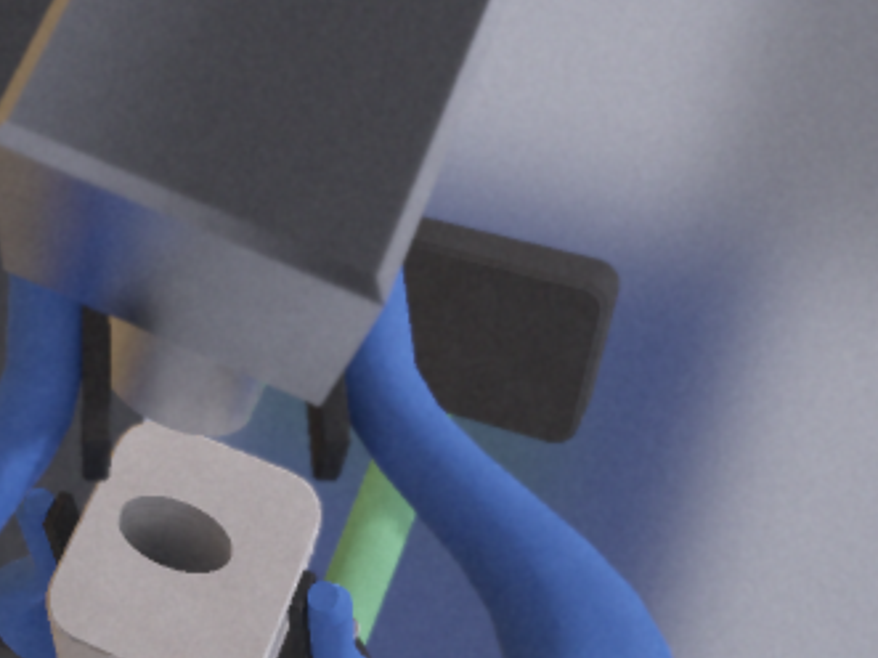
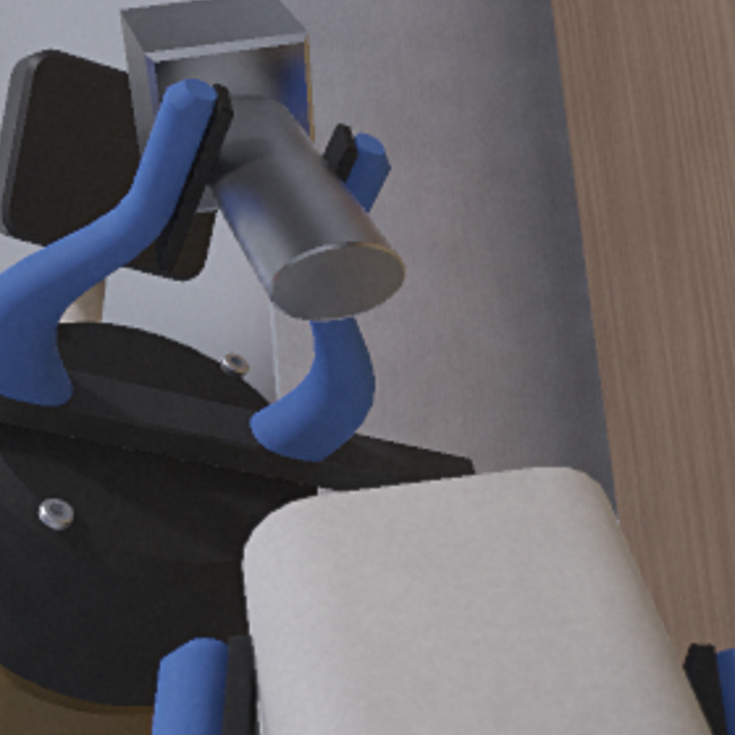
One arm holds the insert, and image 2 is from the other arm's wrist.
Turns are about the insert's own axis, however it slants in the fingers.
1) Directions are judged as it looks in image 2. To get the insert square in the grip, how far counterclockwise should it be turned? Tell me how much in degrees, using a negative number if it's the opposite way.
-24.2
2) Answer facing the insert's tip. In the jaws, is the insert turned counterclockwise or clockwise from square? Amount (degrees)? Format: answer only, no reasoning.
Counterclockwise, 24.2 degrees
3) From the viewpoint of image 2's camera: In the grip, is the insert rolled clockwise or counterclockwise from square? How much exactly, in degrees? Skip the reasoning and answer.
Counterclockwise, 24.2 degrees
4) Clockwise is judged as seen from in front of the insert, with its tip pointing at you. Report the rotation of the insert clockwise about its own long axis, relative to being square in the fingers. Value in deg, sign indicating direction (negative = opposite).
-24.2
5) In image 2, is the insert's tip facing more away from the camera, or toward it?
Toward
